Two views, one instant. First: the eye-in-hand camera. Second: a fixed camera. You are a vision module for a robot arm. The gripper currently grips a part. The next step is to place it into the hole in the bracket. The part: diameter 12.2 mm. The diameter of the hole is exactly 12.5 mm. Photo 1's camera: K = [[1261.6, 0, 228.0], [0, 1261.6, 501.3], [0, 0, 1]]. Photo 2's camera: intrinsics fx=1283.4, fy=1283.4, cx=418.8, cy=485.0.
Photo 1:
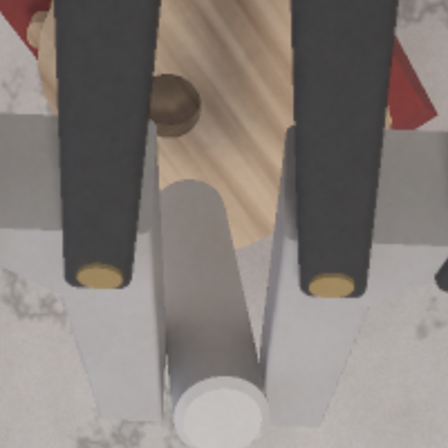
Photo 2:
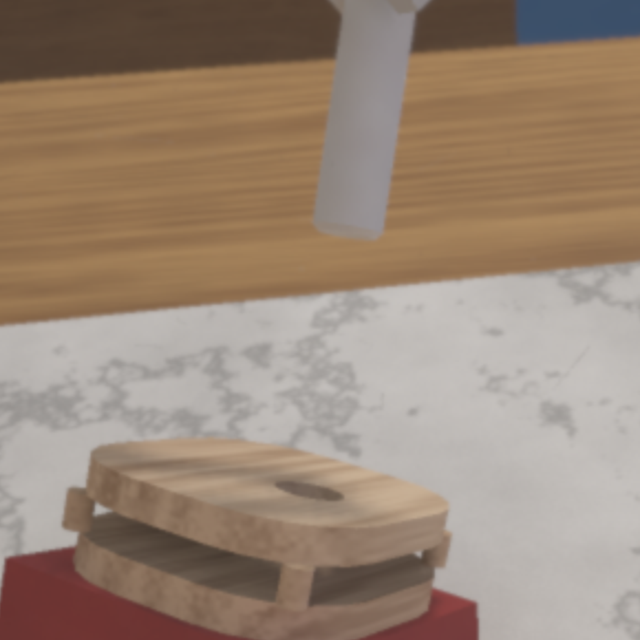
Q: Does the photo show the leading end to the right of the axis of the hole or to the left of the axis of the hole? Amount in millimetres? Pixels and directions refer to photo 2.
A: left, 2.1 mm
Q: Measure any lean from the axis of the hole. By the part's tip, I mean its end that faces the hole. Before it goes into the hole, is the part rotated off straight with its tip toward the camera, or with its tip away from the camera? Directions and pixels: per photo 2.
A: It's rotated with its tip toward the camera.
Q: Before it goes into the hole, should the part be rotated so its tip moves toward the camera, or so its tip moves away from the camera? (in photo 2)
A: It should be rotated so its tip moves away from the camera.
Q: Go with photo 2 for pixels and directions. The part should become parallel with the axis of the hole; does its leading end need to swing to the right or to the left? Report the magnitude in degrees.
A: left, 2°
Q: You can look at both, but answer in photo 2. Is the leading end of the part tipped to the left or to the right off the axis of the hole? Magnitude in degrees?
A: right, 2°
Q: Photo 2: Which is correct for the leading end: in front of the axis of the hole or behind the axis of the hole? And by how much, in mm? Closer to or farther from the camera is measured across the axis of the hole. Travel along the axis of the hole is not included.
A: behind, 4.7 mm
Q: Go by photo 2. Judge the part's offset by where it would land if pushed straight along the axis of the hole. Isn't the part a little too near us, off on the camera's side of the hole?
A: No
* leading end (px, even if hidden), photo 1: (187, 211)
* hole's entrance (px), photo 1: (168, 106)
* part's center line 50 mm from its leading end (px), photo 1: (215, 380)
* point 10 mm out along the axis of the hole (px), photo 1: (166, 127)
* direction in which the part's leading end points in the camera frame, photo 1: [-0.10, -0.62, 0.78]
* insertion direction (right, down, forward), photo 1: [0.01, -0.62, 0.78]
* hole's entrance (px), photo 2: (309, 490)
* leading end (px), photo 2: (346, 235)
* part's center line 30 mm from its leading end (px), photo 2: (372, 58)
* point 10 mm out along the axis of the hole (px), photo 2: (320, 435)
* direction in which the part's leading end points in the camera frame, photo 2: [-0.15, 0.98, 0.09]
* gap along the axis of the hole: 44.5 mm
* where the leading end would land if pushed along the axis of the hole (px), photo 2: (299, 483)
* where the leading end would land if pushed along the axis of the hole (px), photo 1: (195, 107)
